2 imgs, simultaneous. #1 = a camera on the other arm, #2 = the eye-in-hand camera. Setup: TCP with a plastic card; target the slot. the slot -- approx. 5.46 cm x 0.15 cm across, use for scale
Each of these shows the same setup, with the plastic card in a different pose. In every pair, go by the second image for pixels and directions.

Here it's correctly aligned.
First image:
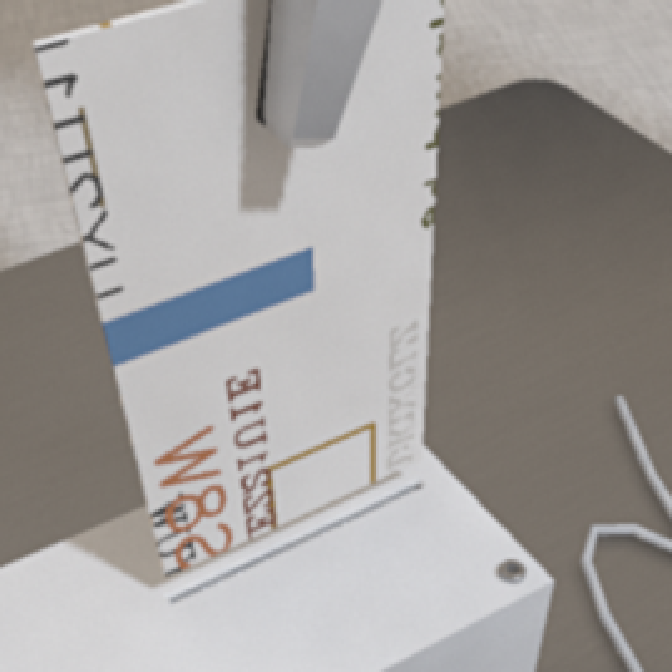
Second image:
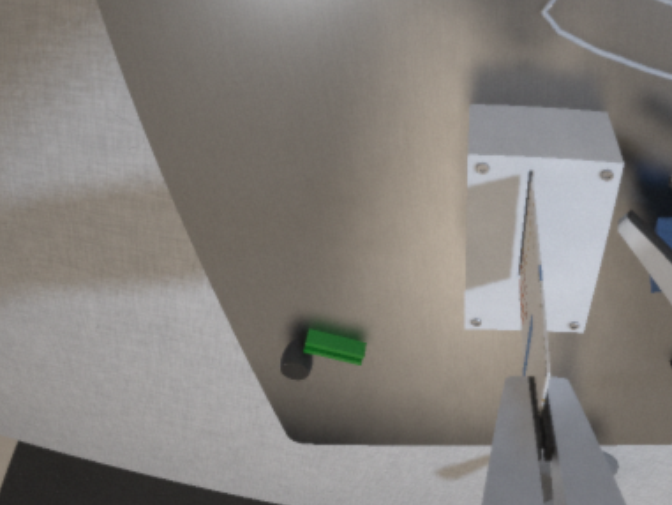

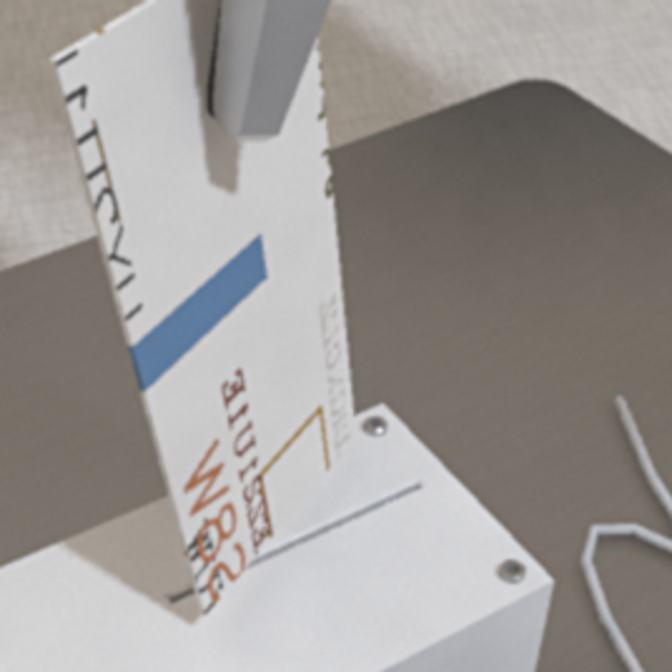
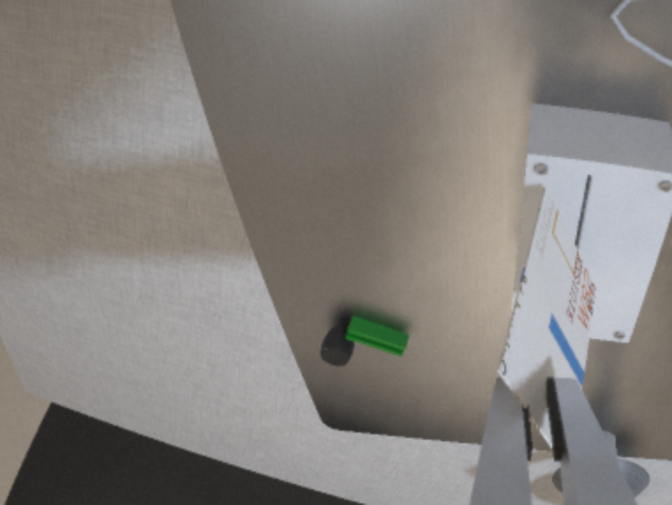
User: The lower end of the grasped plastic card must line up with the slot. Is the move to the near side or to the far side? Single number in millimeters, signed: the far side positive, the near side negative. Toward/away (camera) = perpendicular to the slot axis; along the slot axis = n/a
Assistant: -1.4

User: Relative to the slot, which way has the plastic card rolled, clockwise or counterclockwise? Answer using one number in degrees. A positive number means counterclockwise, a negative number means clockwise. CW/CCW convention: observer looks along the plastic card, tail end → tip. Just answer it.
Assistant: 29

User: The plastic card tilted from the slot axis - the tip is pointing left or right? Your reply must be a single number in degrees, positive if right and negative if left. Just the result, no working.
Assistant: 6

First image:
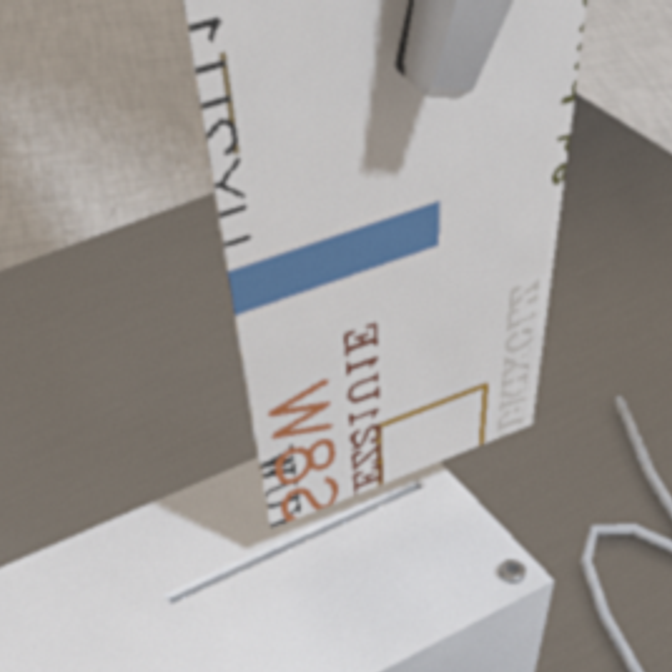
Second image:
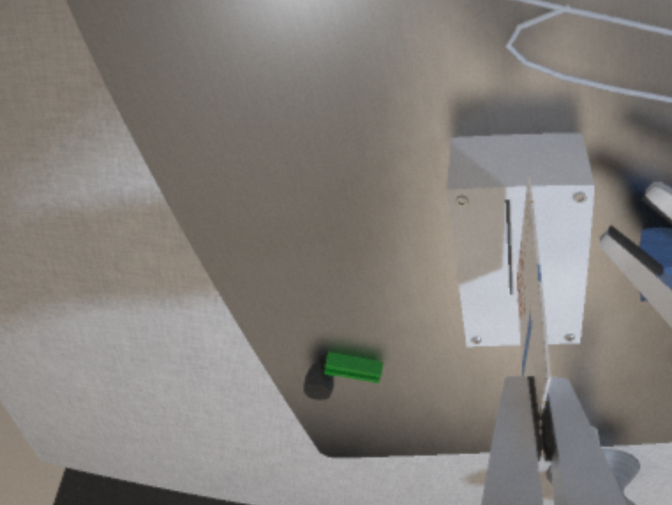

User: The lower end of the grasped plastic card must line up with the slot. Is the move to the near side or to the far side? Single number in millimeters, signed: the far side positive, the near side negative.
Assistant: 19.6

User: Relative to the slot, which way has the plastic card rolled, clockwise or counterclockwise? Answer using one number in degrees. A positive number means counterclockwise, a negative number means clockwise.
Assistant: -5

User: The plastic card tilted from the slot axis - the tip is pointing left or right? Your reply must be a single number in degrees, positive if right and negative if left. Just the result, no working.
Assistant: -1

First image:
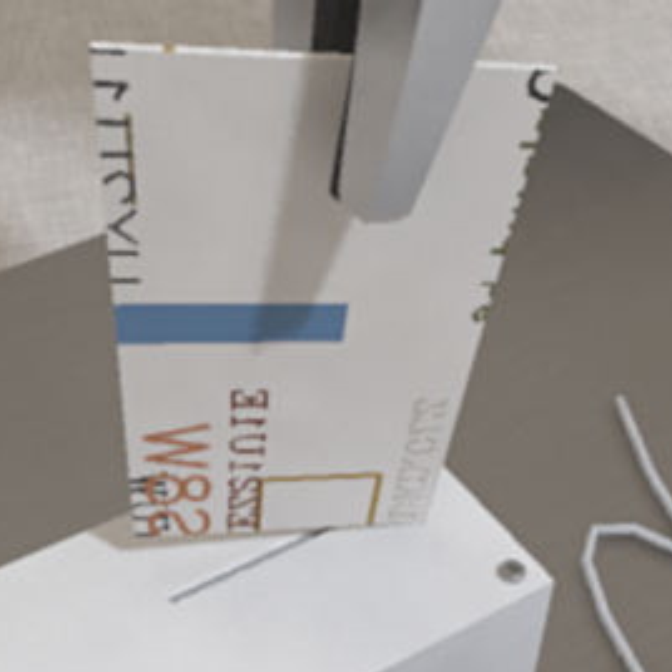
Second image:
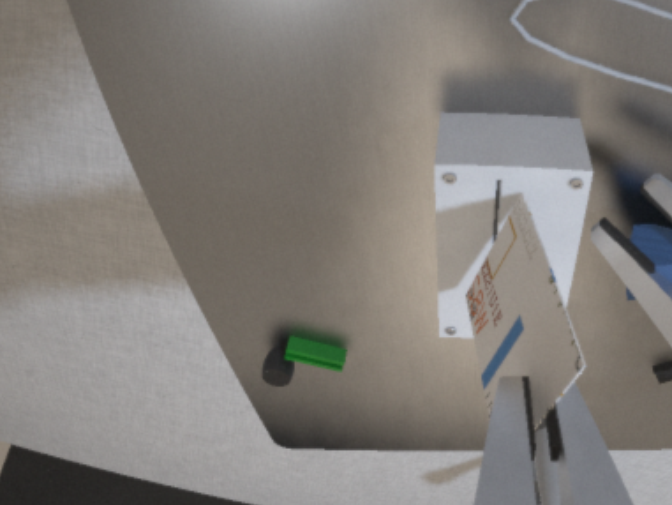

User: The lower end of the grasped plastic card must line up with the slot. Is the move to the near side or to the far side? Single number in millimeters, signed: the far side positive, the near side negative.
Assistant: -2.5

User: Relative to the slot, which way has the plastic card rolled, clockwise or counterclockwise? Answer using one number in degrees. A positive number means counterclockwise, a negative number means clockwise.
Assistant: -22

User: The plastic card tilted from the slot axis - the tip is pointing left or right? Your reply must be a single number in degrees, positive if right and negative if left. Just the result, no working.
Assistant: -9
